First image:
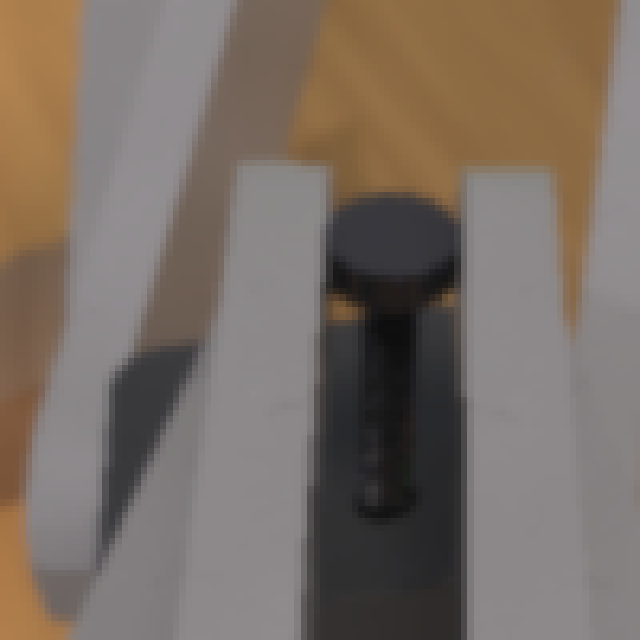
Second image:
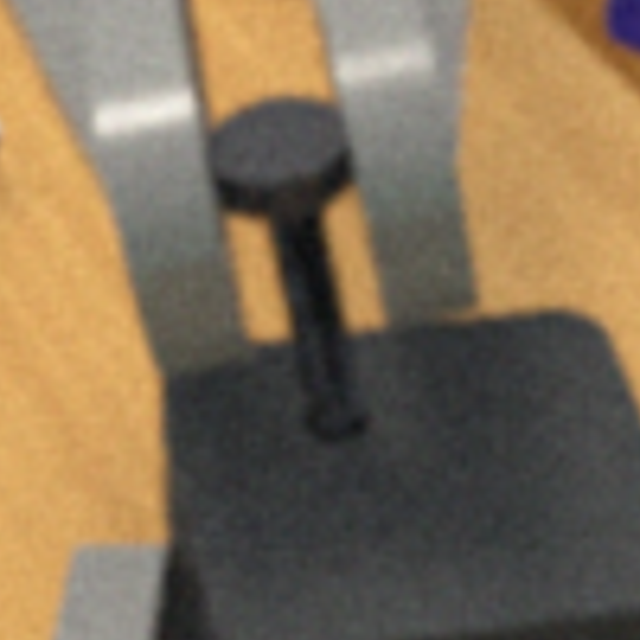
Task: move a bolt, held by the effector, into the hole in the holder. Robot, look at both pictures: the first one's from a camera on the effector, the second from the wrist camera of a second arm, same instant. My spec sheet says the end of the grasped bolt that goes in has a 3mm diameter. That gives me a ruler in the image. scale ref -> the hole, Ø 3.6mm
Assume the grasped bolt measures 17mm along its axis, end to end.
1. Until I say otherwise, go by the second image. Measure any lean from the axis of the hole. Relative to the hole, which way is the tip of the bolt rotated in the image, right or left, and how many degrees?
Right, 10 degrees
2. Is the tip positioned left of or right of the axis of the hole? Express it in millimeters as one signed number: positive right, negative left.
0
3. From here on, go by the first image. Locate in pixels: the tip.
(385, 492)
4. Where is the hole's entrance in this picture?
(386, 498)
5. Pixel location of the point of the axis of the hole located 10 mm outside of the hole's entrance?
(357, 354)
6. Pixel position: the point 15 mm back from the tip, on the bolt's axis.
(391, 272)
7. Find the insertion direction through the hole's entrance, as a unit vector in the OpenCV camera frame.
[0.12, 0.84, 0.52]
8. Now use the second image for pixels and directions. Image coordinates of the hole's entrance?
(337, 417)
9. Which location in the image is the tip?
(337, 412)
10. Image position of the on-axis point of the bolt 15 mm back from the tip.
(286, 179)
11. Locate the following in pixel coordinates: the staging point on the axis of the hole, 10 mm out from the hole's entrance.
(339, 263)
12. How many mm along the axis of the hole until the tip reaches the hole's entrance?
0 mm
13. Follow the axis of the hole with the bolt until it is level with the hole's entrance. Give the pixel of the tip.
(336, 418)
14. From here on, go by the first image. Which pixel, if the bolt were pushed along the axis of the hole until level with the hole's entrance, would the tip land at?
(386, 497)
